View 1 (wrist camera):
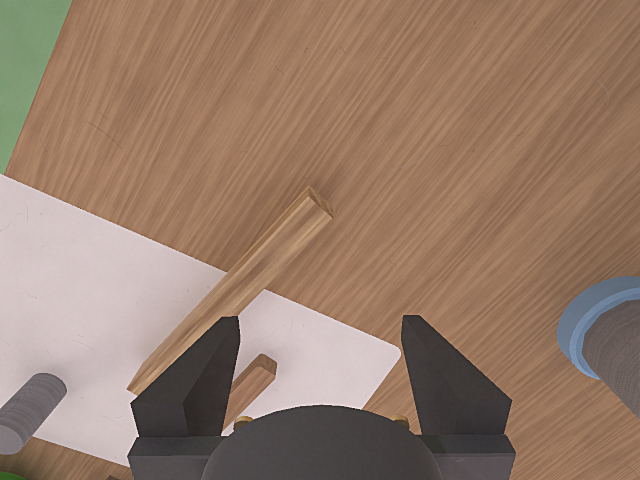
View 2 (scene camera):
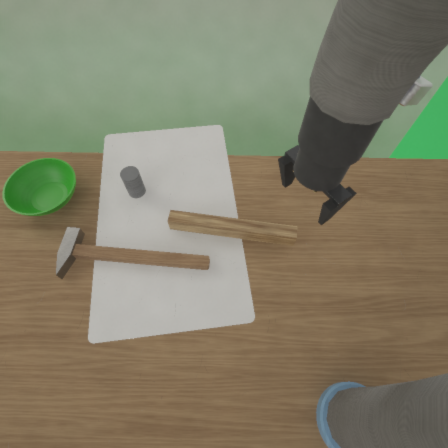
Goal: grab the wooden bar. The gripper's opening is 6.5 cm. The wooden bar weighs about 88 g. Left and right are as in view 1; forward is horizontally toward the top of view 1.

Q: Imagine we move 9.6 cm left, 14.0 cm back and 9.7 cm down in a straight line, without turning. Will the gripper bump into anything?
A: No
